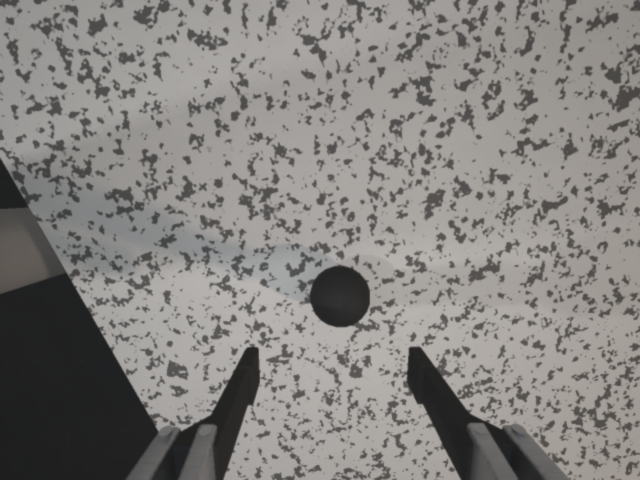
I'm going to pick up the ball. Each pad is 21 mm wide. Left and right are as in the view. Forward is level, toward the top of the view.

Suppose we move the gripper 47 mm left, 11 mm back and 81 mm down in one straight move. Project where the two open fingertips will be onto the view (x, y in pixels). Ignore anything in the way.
[227, 318] and [325, 318]

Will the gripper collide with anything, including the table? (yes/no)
yes
